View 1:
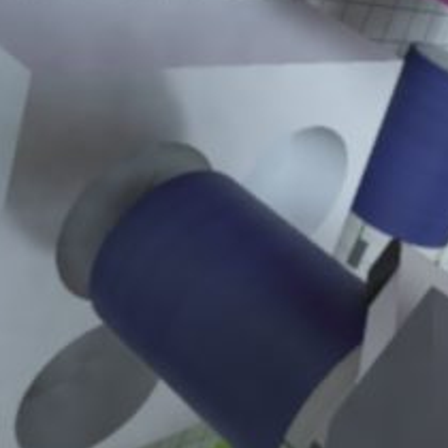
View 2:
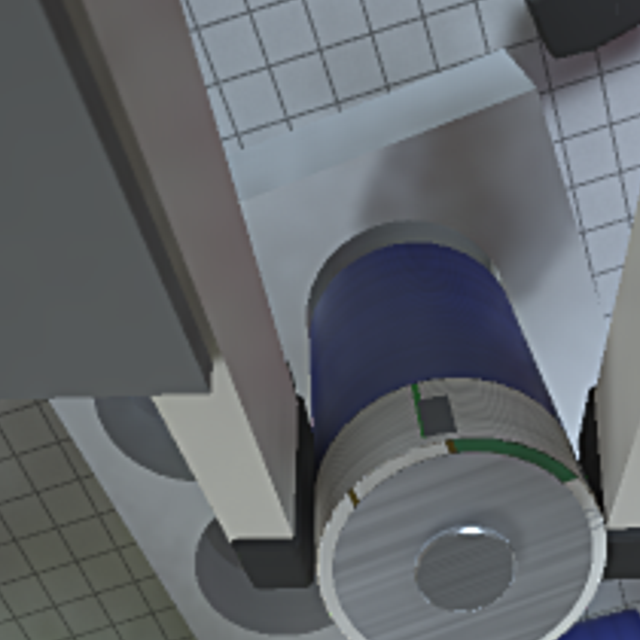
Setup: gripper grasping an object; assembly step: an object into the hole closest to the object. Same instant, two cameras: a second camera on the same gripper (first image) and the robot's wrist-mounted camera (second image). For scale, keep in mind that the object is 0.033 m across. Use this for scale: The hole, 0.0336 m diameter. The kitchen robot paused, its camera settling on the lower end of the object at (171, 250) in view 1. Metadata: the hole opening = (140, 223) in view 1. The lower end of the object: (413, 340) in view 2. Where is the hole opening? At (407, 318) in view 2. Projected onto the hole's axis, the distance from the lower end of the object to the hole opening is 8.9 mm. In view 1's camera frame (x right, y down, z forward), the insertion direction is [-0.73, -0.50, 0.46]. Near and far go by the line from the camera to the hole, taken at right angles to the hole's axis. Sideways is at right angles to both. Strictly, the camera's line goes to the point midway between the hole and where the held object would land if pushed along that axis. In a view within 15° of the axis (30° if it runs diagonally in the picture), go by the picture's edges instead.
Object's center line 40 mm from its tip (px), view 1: (327, 387)
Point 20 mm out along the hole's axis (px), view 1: (211, 285)
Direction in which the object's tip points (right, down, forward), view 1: [-0.73, -0.51, 0.46]
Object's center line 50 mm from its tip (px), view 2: (452, 512)
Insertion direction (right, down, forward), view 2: [-0.12, -0.51, 0.85]
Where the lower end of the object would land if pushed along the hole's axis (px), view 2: (408, 318)
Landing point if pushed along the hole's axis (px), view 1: (140, 223)
